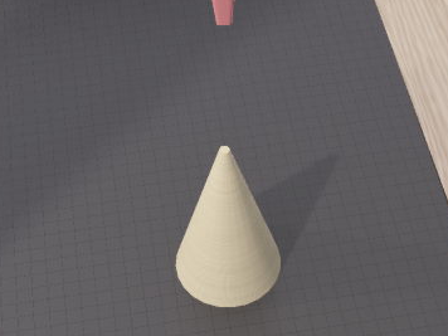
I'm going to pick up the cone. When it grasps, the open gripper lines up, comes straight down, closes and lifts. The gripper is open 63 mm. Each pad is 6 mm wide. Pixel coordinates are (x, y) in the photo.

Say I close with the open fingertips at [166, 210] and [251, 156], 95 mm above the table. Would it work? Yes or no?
Yes
